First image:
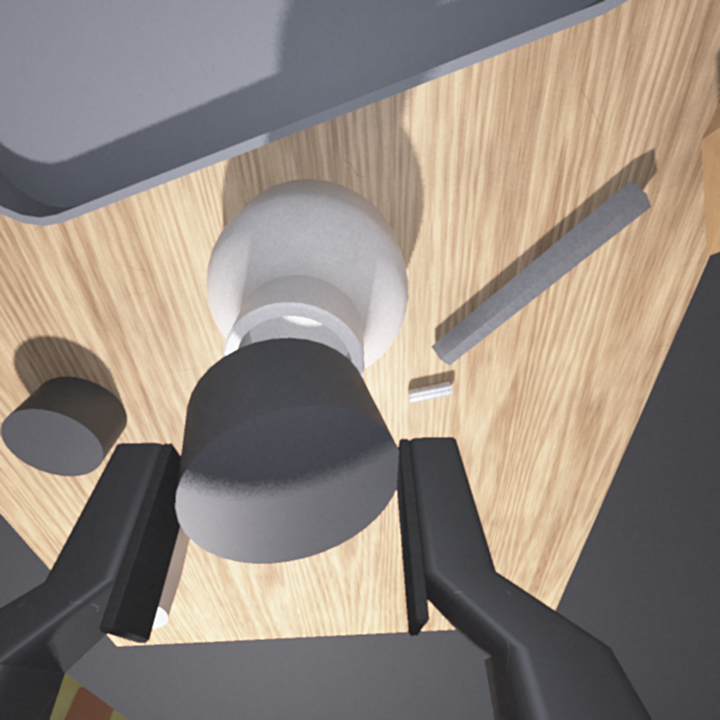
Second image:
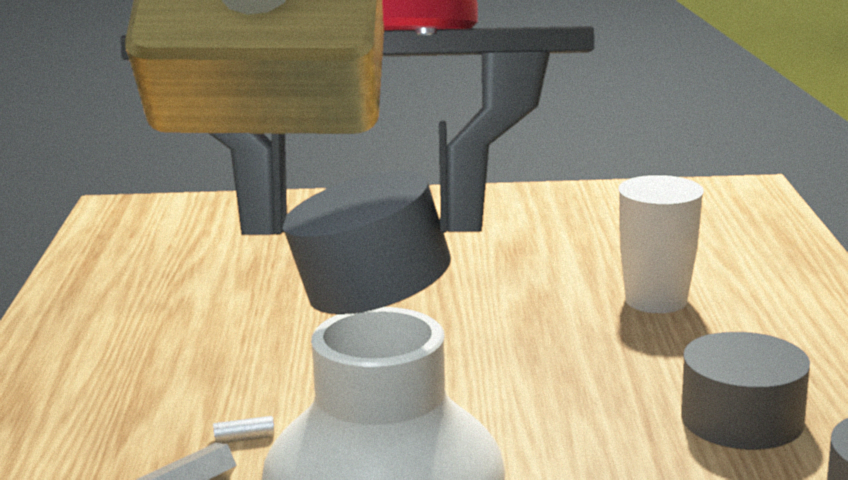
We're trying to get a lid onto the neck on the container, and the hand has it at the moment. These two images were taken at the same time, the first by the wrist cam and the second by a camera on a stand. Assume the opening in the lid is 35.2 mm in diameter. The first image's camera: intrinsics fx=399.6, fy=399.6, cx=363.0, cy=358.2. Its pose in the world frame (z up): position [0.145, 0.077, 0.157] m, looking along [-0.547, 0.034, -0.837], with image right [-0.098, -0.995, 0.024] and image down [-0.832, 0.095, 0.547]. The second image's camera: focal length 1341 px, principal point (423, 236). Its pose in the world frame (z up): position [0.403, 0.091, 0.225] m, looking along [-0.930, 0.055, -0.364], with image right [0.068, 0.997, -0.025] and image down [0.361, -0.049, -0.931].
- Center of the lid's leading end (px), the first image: (282, 414)
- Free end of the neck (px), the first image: (294, 368)
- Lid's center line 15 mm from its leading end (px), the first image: (292, 466)
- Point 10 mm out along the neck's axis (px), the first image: (288, 393)
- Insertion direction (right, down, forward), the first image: [-0.02, -0.55, 0.84]
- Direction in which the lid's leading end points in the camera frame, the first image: [-0.28, -0.52, 0.81]
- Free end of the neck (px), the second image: (377, 333)
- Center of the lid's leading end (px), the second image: (380, 278)
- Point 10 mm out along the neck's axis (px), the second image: (376, 298)
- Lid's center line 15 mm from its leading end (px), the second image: (362, 225)
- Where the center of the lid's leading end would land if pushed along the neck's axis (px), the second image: (382, 329)
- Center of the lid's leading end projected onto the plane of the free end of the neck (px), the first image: (291, 375)
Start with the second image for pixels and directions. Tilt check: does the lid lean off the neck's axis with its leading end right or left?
Right
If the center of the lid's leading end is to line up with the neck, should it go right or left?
Left
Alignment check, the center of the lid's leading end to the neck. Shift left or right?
Left
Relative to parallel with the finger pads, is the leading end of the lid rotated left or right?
Right
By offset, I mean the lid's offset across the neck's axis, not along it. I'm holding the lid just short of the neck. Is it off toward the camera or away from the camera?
It's off away from the camera.
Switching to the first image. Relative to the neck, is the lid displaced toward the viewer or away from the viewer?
Away from the viewer
